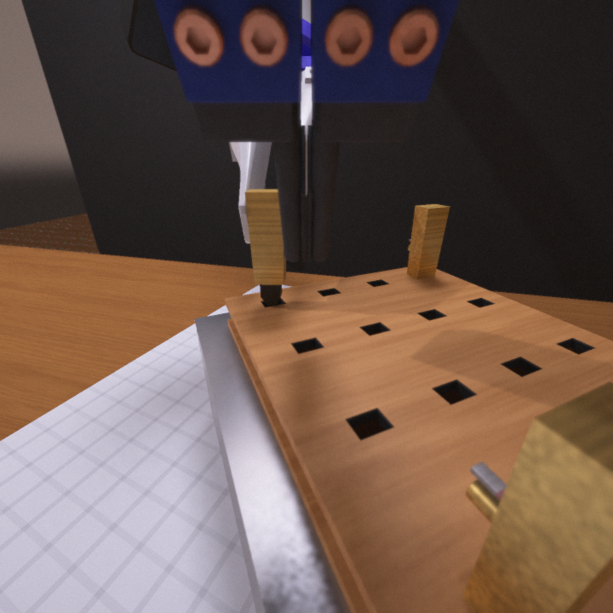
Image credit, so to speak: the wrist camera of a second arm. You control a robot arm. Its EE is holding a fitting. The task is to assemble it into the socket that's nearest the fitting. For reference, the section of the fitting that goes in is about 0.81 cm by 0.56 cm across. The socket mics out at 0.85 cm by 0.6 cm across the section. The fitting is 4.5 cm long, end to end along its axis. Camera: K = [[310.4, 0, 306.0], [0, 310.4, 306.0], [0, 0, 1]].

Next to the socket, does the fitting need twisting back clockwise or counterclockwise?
counterclockwise
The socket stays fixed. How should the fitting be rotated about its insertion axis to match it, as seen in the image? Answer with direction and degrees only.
counterclockwise 27 degrees
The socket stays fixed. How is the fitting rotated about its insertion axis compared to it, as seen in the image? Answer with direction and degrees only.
clockwise 27 degrees
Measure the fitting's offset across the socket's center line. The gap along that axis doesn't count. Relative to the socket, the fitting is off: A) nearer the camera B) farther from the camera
A
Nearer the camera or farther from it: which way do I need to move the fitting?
Farther from it.
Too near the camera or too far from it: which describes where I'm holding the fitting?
Too near the camera.
